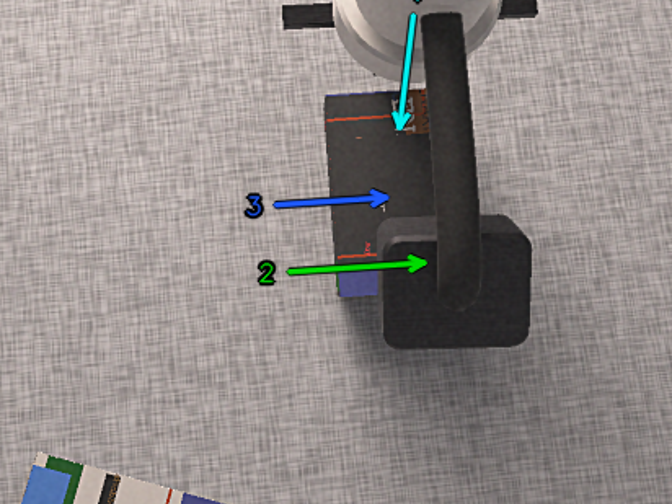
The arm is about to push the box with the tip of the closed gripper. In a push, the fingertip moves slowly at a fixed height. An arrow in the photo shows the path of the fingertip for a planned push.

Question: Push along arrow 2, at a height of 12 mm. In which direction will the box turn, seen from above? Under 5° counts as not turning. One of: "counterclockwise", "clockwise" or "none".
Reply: counterclockwise
